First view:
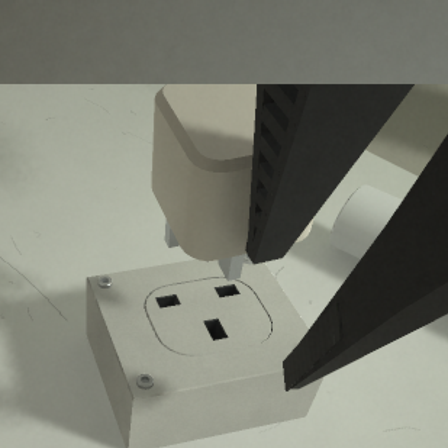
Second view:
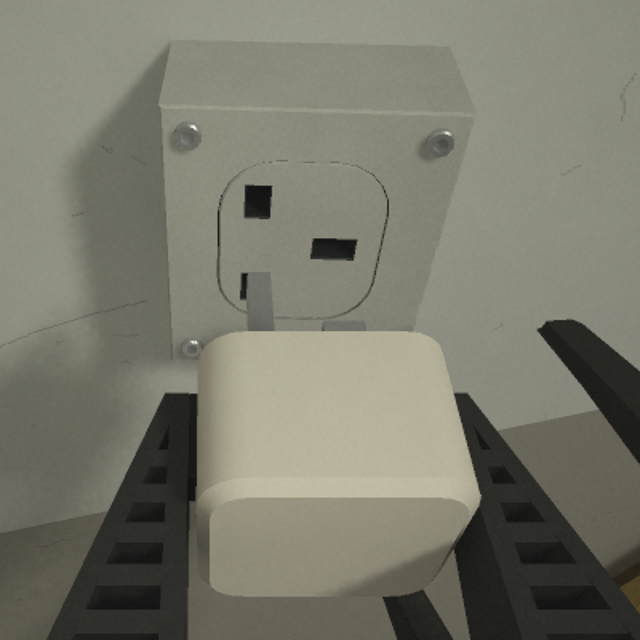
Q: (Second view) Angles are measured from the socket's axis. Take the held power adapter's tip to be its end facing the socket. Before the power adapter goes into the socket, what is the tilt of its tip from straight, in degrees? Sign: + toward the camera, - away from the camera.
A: +4°
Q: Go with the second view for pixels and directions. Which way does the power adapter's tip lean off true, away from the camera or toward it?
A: Toward
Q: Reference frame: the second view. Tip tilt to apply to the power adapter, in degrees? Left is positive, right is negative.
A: -2°
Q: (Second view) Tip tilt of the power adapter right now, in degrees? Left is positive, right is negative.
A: +2°
